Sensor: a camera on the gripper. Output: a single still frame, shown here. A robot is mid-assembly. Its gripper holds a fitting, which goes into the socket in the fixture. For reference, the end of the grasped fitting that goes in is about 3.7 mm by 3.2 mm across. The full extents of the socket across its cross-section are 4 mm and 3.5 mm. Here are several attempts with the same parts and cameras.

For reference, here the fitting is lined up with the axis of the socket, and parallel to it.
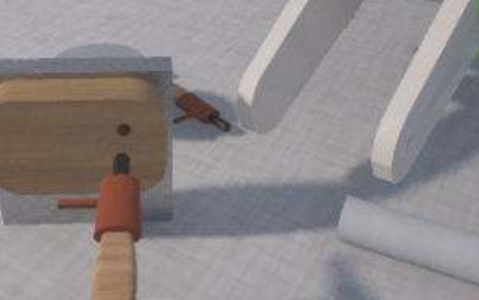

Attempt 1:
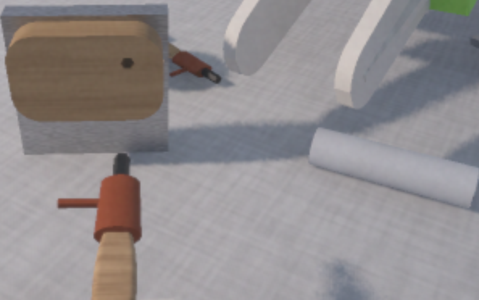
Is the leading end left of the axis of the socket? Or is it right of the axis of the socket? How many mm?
0.0 mm
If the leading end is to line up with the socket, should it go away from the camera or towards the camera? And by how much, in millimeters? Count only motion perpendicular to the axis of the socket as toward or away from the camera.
0.1 mm towards
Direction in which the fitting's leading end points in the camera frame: [-0.04, -0.56, 0.83]

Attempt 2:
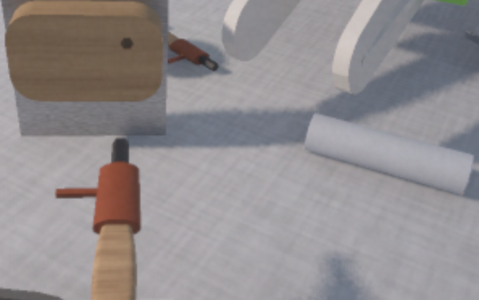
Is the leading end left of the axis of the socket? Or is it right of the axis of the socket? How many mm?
0.0 mm
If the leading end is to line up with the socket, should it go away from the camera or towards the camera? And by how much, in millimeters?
0.1 mm towards
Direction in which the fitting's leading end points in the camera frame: [-0.04, -0.63, 0.77]

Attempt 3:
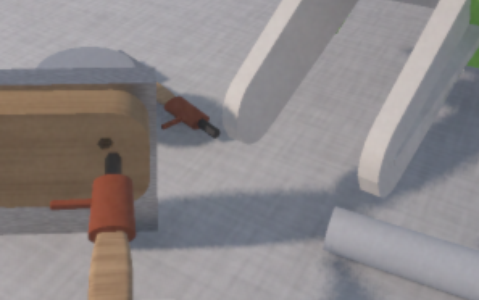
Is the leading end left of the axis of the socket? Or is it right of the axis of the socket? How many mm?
2.0 mm right
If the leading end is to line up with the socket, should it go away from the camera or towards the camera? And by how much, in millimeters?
1.7 mm away
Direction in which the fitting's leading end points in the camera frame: [-0.08, -0.56, 0.83]

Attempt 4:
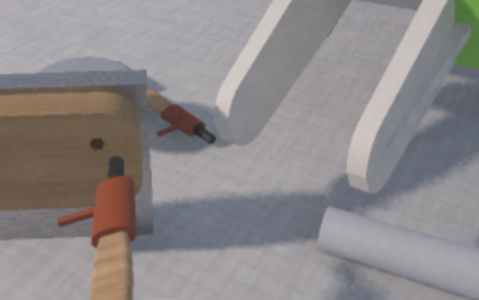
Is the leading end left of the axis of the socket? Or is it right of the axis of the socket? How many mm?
4.7 mm right
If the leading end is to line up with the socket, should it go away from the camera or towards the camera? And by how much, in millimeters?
2.3 mm away
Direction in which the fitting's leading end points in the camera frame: [-0.06, -0.54, 0.84]

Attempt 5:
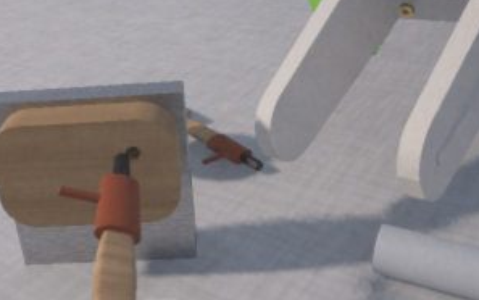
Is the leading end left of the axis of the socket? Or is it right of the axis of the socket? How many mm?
2.2 mm left
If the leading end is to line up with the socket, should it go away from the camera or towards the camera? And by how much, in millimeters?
1.5 mm away
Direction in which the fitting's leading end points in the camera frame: [-0.04, -0.56, 0.83]

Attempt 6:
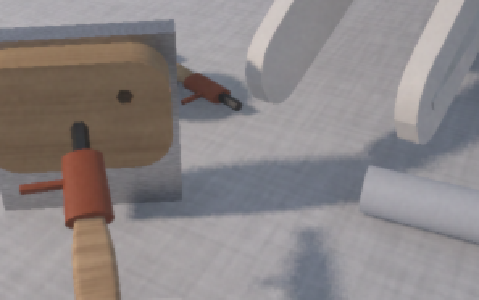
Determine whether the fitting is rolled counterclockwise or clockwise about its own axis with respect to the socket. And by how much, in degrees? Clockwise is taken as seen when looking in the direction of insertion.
2 deg clockwise
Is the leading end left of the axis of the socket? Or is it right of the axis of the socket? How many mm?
9.0 mm left
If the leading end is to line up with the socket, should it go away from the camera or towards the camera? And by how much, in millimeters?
3.3 mm towards
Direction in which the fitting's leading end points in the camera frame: [-0.19, -0.71, 0.67]

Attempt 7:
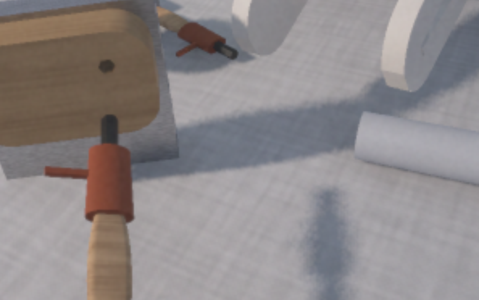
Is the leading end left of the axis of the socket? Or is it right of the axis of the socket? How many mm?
1.3 mm right
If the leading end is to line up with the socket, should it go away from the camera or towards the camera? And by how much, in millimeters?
5.1 mm towards
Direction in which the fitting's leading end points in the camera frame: [-0.07, -0.74, 0.66]
